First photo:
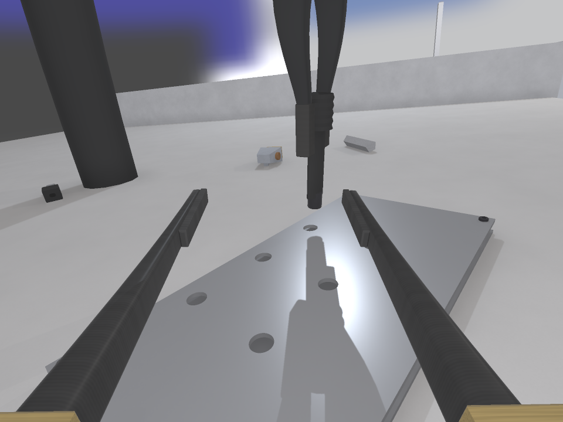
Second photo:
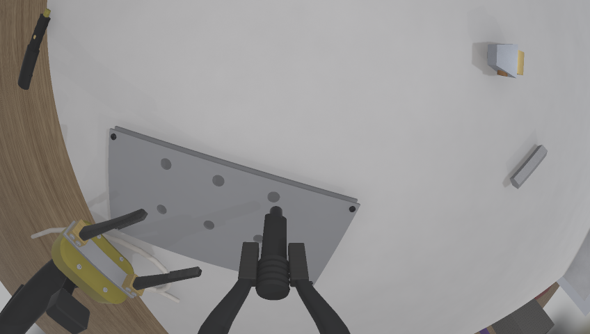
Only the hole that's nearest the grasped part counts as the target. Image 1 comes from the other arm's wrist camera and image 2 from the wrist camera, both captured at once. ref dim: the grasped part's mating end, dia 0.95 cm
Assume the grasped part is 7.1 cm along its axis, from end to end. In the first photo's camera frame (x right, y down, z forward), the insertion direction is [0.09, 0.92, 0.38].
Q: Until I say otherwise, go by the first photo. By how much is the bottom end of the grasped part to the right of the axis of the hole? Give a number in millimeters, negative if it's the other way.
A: +3.7

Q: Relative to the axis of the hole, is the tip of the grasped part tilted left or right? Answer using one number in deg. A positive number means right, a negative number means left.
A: -5

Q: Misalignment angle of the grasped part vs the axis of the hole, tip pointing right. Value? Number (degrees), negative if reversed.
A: -5

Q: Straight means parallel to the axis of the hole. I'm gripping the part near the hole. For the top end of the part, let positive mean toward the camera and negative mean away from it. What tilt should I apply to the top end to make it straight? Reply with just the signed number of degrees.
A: -3

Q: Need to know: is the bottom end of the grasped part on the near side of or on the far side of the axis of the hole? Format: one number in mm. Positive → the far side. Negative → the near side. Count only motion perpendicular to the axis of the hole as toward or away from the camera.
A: +1.0

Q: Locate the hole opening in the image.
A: (310,227)

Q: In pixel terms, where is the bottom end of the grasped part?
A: (314,206)

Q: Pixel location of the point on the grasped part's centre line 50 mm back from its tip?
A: (317,130)

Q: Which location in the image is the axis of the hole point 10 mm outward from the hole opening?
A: (309,214)

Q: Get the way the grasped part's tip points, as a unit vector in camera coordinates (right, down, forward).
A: [0.01, 0.90, 0.44]

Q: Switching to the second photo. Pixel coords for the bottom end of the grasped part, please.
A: (276,210)

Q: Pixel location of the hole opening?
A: (273,197)

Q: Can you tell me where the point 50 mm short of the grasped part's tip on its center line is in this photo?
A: (273,263)

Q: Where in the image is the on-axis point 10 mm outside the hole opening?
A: (273,203)

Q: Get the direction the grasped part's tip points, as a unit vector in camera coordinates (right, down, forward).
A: [-0.03, -0.48, 0.88]

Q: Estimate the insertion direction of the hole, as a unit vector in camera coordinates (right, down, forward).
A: [-0.06, -0.39, 0.92]

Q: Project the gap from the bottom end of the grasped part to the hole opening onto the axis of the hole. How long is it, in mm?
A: 15.2 mm

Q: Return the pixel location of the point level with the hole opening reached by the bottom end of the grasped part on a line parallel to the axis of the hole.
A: (276,200)

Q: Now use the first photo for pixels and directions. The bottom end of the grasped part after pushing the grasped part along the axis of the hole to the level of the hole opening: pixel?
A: (315,226)

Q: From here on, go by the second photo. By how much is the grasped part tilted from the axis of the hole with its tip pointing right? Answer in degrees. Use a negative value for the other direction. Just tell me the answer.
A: +1
